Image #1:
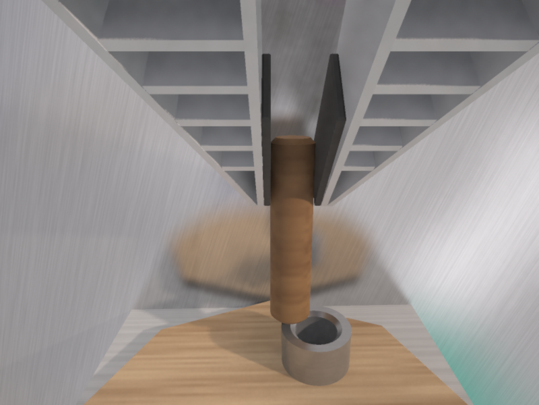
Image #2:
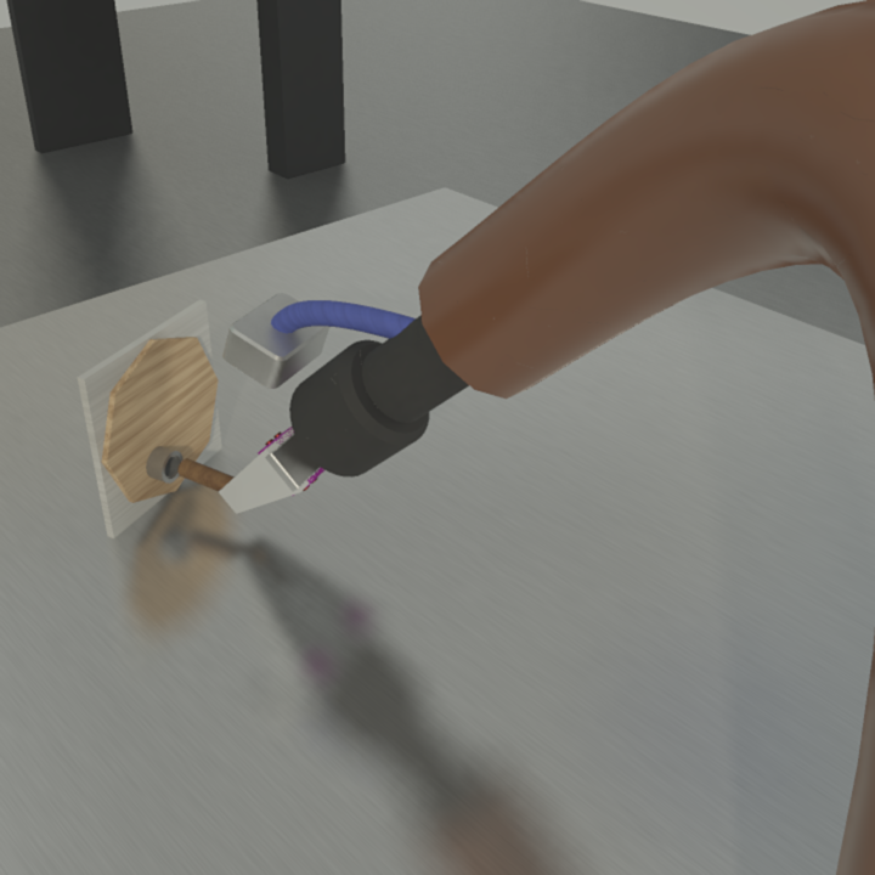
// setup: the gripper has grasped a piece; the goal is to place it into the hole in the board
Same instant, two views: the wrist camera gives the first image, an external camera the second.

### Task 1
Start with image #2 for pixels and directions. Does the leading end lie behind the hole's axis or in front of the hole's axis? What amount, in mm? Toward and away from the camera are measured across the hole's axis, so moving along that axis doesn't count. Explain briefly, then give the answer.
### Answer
Image #2: leading end at (182, 466), hole at (172, 467)
Image #1: leading end at (289, 315), hole at (316, 326)
Let g be the gap along the axis, d the offset away from image #2's camera, and s the offset downward in image #2
s ≈ -2.2 mm
In image #2 it looks 5.6 mm out along the axis: 0.83 g + 0.55 d = 5.6
In image #1 it looks -8.2 mm across the axis (right is positive): -0.83 d + 0.56 s = -8.2
Solving: g = 1.2 mm, d = 8.4 mm
=> 8.4 mm behind

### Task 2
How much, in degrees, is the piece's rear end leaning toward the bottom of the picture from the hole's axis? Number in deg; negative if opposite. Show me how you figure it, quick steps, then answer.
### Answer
Leading end at (182, 466)
30 mm back along its center line: (221, 482)
If it were straight, that would be at (222, 479)
The difference has a component of 3.0 px toward the bottom of the picture
At about 1.63 px/mm, that's 3.0 / 1.63 = 1.8 mm
Its rear end leans asin(1.8 / 30) = 3° that way, so its leading end points toward the top of the picture
=> 3

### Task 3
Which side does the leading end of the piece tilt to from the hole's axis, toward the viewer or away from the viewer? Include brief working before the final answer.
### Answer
If it were straight, the piece would be seen about 57° from end-on
It's seen about 58° from end-on
Its rear end leans 58 - 57 = 1° away from the viewer, so its leading end points toward the viewer
=> Toward

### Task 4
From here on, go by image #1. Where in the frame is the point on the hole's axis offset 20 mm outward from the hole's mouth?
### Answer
(317, 267)

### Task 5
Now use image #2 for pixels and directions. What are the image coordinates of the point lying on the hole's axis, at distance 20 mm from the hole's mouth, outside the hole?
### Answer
(199, 475)

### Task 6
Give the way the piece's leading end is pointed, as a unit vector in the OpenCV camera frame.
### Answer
[-0.89, -0.31, 0.33]

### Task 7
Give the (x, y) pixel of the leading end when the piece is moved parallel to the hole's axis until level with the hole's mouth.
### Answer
(181, 466)

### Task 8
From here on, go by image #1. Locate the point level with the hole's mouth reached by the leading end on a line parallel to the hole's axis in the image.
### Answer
(289, 318)

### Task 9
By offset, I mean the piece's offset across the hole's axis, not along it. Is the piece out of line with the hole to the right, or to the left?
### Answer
left

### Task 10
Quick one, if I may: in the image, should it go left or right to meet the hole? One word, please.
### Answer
right

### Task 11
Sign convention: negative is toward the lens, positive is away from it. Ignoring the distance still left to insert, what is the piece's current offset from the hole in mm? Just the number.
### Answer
3.2

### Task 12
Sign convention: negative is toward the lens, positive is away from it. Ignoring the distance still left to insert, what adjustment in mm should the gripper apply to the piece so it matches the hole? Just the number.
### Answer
-3.2
